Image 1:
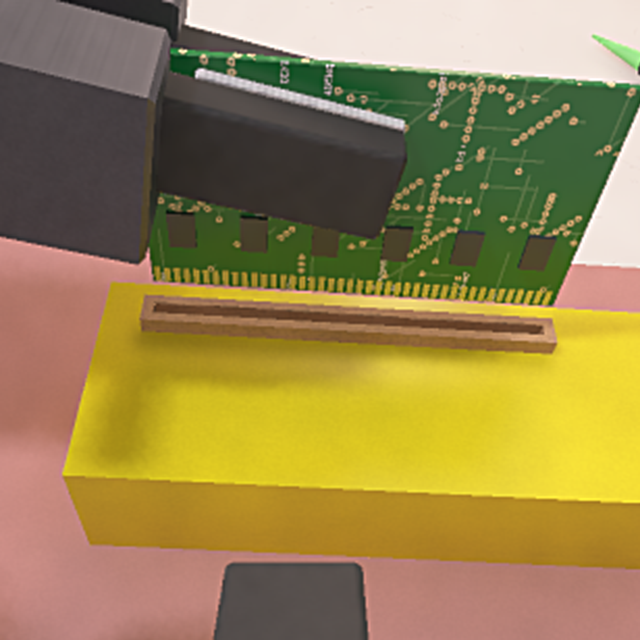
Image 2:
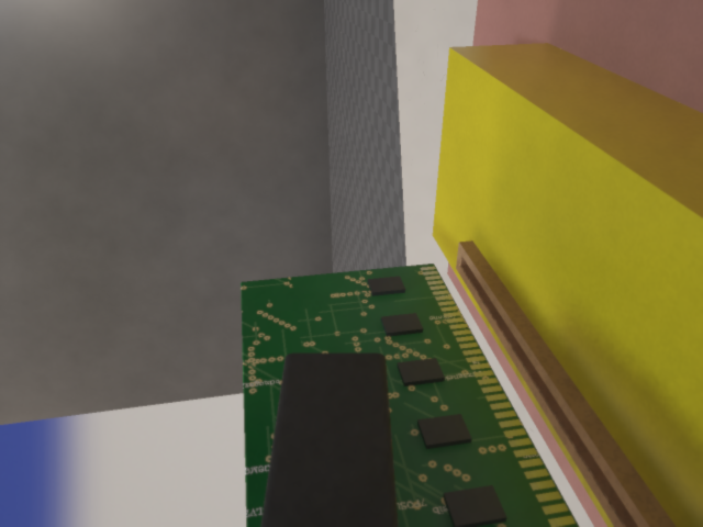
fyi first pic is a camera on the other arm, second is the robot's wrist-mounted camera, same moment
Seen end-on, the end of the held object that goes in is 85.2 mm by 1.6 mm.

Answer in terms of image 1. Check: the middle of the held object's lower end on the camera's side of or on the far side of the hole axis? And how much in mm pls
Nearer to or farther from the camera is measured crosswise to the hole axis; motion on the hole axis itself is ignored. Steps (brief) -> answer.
Image 1: leading end at (355, 292), hole at (350, 318)
Image 2: leading end at (504, 393), hole at (541, 387)
Let g be the gap along the axis, d the offset away from image 1's camera, and s the offset to the right in image 1
s ≈ 0.2 mm
In image 1 it looks 5.5 mm out along the axis: 0.74 g + 0.68 d = 5.5
In image 2 it looks 0.1 mm across the axis (down is positive): 0.58 d - 0.81 s = 0.1
Solving: g = 7.0 mm, d = 0.5 mm
Answer: far side, 0.5 mm
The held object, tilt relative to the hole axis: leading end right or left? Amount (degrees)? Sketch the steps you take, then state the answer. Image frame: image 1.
Leading end at (355, 292)
30 mm back along its center line: (373, 161)
If it were straight, that would be at (373, 160)
The difference has a component of 0.7 px right
At about 5.59 px/mm, that's 0.7 / 5.59 = 0.1 mm
Its back end leans asin(0.1 / 30) = 0° that way
Answer: 0 degrees
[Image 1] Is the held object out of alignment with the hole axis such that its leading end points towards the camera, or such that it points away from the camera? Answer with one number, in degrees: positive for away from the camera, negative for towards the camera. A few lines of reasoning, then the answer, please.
If it were straight, the held object would be seen about 49° from end-on
It's seen about 49° from end-on
Its back end leans 49 - 49 = 0°
Answer: 0
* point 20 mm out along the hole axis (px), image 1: (360, 242)
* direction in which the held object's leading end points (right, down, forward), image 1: [-0.06, 0.55, 0.84]
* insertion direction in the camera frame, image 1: [-0.06, 0.55, 0.83]
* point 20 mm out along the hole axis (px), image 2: (435, 402)
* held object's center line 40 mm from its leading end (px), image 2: (281, 423)
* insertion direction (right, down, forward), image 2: [0.98, -0.10, 0.15]
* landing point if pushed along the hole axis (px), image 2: (540, 388)
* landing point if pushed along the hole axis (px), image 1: (352, 317)
